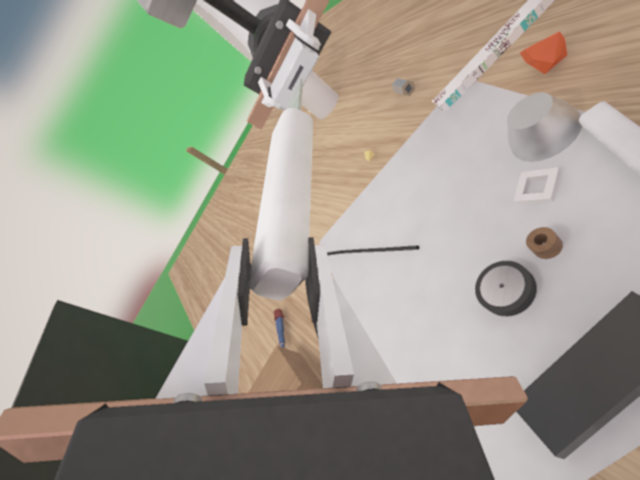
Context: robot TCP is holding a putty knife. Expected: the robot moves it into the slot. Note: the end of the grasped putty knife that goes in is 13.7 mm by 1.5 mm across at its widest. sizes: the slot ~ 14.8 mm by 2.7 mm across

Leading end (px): (297, 83)
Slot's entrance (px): (295, 78)
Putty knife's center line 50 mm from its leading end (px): (291, 135)
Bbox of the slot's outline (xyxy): [287, 64, 304, 90]
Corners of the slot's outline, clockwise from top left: (300, 64), (304, 67), (291, 90), (287, 88)
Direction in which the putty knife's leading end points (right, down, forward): [0.01, -0.76, 0.65]
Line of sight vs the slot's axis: 12 deg
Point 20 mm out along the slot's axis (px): (299, 85)
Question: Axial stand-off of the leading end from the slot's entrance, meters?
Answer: Unclear when looking along the axis: probably 0.0000 to 0.0240 m. A side view would help.
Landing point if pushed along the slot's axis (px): (294, 77)
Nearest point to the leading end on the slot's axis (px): (298, 83)
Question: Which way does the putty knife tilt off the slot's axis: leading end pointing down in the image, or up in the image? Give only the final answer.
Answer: Up
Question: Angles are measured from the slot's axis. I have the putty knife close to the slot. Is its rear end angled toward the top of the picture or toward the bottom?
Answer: Bottom
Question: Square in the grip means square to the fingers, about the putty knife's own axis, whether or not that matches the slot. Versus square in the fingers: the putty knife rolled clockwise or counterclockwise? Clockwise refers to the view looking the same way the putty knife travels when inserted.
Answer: Clockwise
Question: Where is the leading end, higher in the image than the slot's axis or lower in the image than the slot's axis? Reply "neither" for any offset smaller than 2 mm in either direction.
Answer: neither
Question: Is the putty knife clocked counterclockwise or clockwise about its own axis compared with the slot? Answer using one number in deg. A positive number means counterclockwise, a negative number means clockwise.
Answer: 5
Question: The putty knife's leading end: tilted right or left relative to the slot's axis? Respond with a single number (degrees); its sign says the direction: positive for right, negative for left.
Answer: 8
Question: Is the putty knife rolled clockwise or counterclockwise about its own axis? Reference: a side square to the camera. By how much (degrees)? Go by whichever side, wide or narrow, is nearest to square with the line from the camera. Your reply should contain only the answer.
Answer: Clockwise, 20 deg
